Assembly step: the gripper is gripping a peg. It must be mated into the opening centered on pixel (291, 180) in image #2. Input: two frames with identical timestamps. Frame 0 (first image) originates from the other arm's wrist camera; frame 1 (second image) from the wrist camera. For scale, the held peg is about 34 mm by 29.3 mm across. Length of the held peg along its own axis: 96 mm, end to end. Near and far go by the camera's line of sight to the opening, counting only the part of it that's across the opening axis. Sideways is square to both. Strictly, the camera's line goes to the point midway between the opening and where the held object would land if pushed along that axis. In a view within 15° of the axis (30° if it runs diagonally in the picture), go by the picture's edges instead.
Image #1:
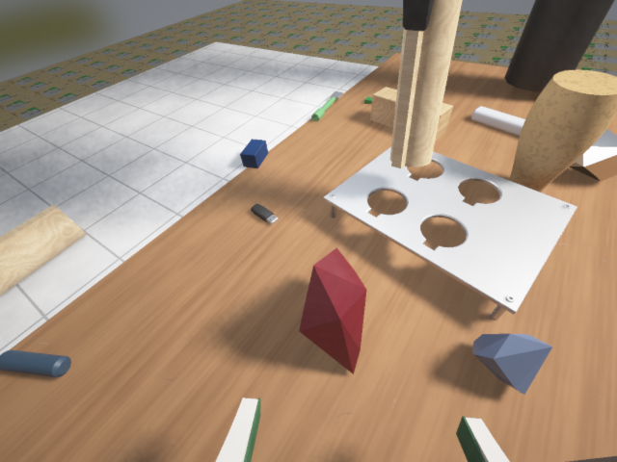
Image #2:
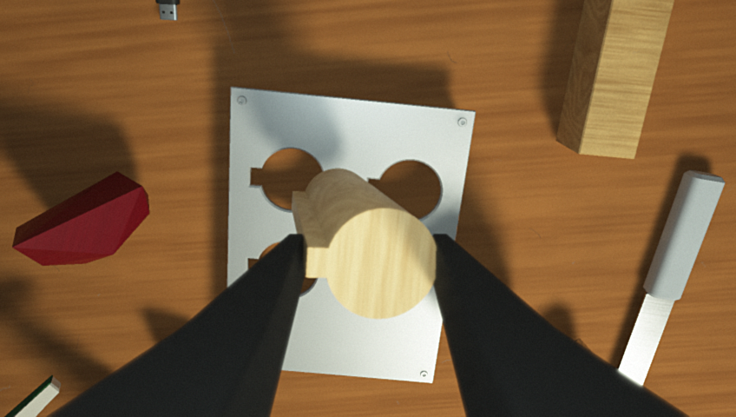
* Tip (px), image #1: (410, 159)
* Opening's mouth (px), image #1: (387, 200)
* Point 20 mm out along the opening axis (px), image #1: (390, 180)
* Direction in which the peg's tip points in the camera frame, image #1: [0.06, 0.81, 0.58]
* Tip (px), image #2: (337, 202)
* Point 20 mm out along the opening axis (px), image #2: (285, 192)
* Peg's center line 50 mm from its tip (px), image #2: (355, 226)
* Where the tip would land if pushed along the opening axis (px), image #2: (340, 185)
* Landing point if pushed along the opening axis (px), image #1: (404, 186)

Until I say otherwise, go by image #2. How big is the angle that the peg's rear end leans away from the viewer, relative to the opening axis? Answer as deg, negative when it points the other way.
-11

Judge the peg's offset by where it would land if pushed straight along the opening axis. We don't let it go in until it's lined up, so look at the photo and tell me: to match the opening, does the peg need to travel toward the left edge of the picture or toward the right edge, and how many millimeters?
Toward the left edge, 22.4 mm

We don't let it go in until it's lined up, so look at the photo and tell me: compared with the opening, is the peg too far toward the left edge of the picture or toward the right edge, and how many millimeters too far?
Toward the right edge, 22.4 mm

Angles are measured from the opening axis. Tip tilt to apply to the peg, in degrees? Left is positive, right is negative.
-7°

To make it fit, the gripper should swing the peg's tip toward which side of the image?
Right
